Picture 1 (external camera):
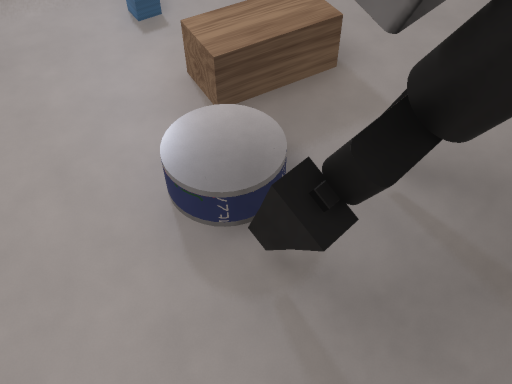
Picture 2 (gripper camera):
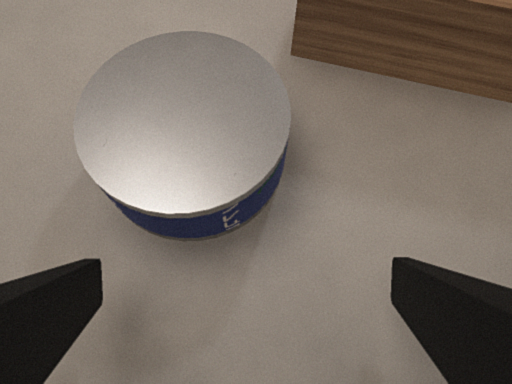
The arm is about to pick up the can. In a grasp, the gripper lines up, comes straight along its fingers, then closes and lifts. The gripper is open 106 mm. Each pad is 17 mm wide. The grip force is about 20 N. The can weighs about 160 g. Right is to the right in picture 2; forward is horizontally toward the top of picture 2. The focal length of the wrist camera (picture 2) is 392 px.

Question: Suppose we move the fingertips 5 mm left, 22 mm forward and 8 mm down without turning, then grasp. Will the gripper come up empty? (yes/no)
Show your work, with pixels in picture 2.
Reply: Open fingertips: [105, 228] and [365, 227]
Their height above the table: 12 mm
Way in: clear.
The fingers overlap it by 18 mm from their tips.
They only catch its edge, so the first finger pushes it aside.
Answer: yes

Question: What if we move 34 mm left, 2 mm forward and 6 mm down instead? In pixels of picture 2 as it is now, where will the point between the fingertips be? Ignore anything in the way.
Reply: [157, 277]

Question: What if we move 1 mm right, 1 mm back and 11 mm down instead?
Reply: [249, 287]

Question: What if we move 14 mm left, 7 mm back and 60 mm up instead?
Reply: [179, 261]

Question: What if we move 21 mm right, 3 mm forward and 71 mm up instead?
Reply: [349, 200]
